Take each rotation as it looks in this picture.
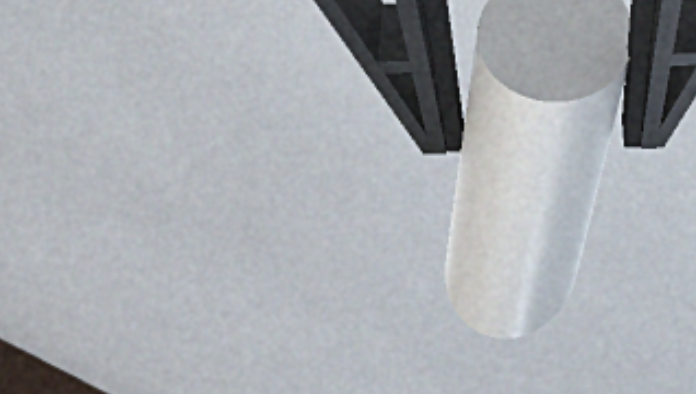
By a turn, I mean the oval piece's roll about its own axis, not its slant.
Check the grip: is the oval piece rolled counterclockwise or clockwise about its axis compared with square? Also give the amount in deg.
11° clockwise

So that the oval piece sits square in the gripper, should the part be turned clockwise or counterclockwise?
Counterclockwise
